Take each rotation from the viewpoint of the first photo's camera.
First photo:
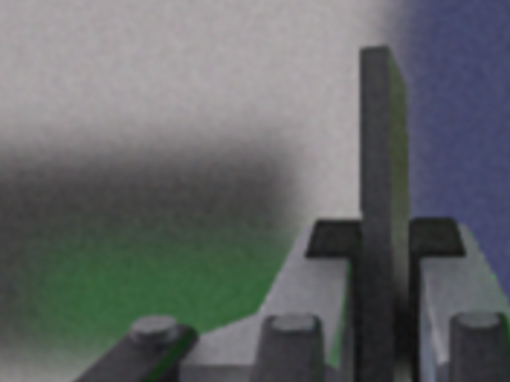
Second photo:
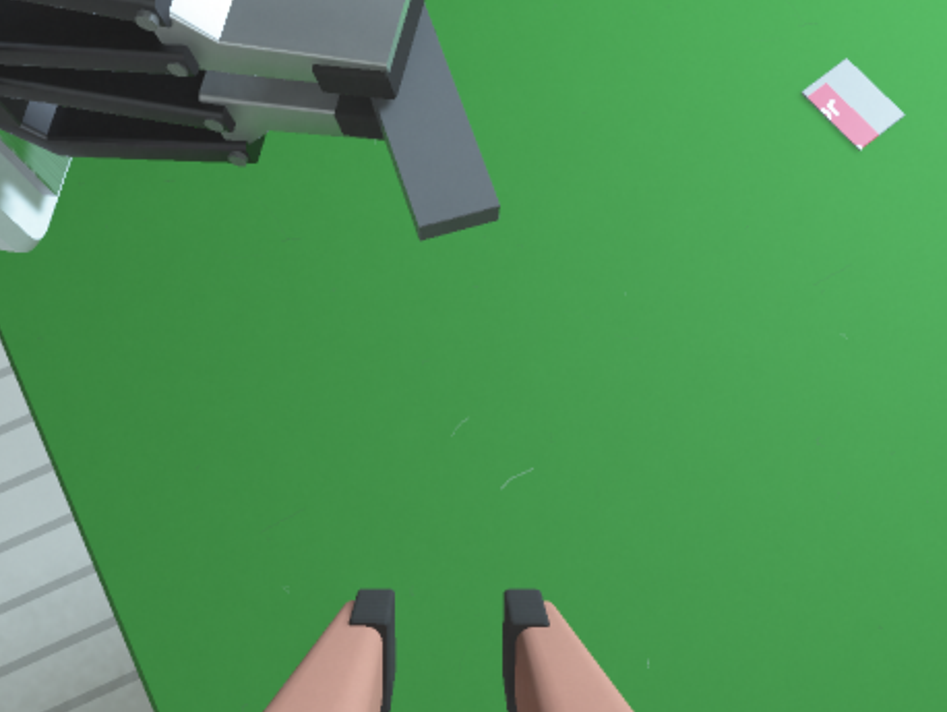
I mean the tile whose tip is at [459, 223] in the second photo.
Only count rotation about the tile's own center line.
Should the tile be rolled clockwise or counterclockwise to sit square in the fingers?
clockwise
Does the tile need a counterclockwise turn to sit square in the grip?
no
